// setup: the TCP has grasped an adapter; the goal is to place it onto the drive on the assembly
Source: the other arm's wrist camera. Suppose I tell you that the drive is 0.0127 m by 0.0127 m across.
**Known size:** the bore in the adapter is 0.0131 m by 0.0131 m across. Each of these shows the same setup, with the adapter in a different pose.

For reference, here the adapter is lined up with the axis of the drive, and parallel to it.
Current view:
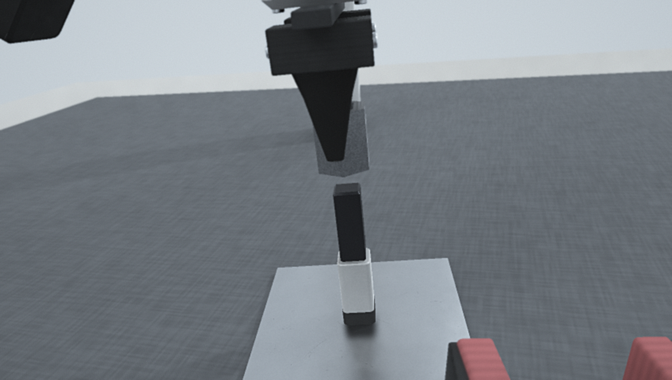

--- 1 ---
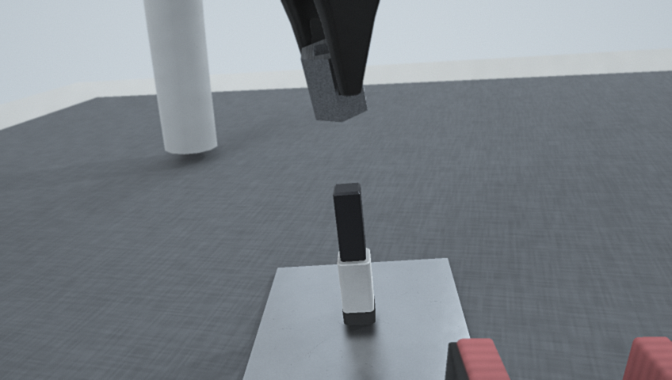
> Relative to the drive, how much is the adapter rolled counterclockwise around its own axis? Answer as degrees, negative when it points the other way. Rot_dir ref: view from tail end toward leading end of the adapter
2
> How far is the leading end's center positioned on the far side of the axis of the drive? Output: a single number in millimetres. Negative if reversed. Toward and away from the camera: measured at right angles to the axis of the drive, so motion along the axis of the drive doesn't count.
2
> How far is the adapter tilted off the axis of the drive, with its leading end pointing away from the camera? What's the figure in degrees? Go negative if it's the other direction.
12
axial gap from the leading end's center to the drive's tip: 37 mm

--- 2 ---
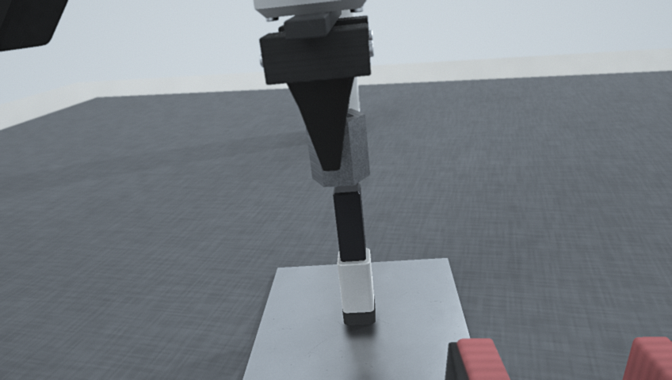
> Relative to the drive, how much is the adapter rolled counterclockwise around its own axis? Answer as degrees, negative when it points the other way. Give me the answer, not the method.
28
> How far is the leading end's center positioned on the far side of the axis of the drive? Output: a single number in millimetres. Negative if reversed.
-6
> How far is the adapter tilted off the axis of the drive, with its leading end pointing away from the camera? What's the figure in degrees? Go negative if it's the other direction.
0
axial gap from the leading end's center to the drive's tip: 8 mm

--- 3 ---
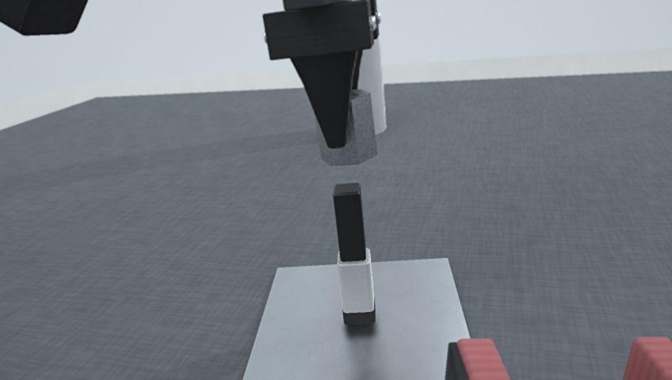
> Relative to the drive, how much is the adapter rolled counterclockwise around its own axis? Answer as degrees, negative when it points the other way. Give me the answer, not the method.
22
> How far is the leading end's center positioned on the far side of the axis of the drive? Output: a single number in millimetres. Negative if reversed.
0
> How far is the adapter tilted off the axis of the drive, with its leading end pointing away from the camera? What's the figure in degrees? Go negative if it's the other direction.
-1
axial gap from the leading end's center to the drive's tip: 15 mm
